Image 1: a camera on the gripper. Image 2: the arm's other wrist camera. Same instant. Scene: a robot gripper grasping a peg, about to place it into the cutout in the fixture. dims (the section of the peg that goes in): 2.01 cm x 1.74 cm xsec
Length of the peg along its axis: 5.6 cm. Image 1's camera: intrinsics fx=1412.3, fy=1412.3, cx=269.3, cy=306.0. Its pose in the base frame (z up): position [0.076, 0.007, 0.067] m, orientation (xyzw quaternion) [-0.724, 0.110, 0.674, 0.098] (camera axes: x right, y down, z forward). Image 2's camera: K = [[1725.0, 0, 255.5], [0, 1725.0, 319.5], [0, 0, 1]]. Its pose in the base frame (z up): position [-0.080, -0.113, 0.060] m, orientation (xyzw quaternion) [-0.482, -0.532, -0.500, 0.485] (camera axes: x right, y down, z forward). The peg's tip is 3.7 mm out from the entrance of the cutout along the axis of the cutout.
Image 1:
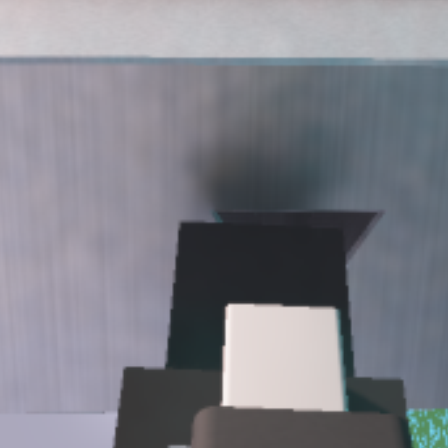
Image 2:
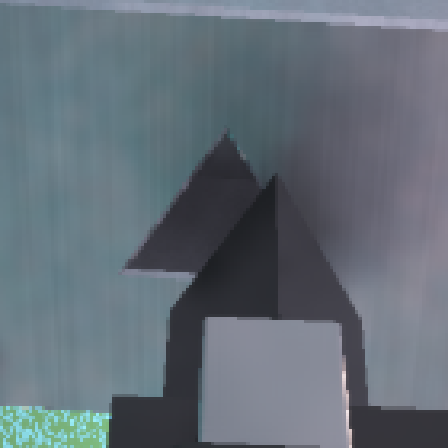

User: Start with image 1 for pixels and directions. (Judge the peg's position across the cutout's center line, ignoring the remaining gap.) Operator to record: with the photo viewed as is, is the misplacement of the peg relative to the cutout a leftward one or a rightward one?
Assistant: Leftward

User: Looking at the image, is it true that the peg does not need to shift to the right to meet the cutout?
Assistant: No

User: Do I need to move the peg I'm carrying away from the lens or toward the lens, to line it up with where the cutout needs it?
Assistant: I need to move it away from the lens.

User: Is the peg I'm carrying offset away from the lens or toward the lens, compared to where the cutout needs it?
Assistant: It's offset toward the lens.

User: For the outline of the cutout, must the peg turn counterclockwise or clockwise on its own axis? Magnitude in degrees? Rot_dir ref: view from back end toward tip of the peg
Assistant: 1° counterclockwise

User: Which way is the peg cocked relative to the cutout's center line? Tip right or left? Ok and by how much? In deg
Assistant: 4° right

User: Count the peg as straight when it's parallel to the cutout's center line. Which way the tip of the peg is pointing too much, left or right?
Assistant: It points too much to the right.

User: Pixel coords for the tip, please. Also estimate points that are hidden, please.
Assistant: (259, 261)

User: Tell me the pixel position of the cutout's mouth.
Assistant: (296, 254)

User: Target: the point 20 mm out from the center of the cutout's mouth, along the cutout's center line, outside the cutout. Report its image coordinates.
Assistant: (309, 342)

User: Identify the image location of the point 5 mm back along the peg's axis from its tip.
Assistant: (258, 283)

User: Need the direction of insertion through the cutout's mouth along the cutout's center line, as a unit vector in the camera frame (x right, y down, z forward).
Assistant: [-0.06, -0.54, 0.84]

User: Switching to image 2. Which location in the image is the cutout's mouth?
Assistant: (223, 232)

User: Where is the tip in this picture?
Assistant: (269, 265)

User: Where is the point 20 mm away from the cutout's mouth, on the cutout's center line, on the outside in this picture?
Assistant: (207, 353)

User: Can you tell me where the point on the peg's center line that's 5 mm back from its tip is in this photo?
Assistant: (269, 293)

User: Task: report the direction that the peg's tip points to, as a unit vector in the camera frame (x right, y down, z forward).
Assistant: [0.00, -0.58, 0.81]

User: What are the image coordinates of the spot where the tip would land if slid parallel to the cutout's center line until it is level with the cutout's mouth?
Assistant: (271, 245)

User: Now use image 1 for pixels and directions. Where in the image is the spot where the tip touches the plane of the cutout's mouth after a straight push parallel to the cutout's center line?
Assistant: (257, 246)
